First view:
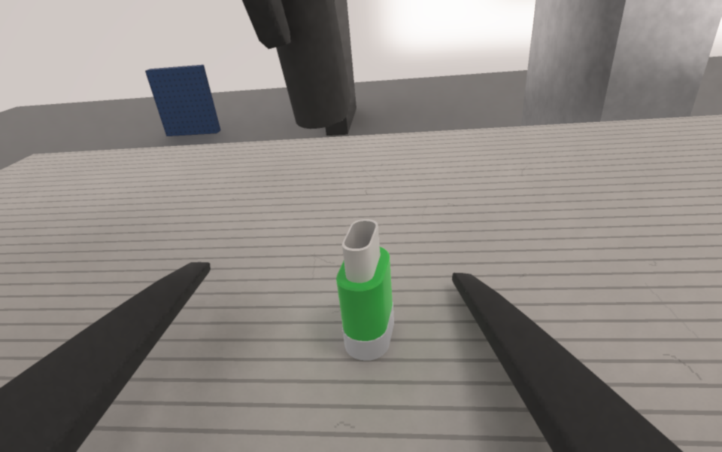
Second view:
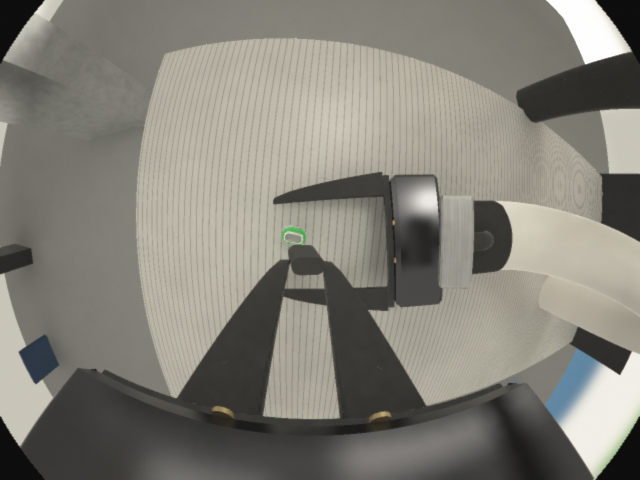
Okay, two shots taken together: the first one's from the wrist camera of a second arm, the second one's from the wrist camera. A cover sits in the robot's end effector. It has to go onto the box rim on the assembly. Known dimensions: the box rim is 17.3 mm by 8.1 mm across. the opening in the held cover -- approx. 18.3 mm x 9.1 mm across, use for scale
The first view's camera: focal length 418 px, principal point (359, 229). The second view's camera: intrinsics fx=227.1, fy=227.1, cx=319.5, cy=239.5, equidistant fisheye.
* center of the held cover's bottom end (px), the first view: (324, 109)
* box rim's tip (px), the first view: (360, 234)
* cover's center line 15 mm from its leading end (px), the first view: (309, 38)
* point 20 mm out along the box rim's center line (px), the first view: (354, 169)
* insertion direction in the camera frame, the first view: [0.09, 0.86, 0.51]
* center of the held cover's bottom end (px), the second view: (301, 252)
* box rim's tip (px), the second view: (293, 238)
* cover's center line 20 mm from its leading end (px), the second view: (305, 260)
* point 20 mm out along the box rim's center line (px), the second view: (292, 241)
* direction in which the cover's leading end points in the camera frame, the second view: [-0.20, -0.22, 0.96]
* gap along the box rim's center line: 38.1 mm
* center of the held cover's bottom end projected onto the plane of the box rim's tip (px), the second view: (302, 243)
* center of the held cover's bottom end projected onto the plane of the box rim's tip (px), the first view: (342, 250)

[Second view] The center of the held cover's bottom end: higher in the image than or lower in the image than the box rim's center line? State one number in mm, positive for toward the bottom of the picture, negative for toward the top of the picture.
4.8

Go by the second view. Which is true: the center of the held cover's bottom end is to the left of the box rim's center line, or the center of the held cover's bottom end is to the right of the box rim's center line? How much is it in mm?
7.8 mm right

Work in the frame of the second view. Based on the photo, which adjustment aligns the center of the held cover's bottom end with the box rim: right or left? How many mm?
7.8 mm left

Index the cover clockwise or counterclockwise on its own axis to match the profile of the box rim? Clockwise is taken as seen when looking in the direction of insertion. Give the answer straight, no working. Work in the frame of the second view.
clockwise

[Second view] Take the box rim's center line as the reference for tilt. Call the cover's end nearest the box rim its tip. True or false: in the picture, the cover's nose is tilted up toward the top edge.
True
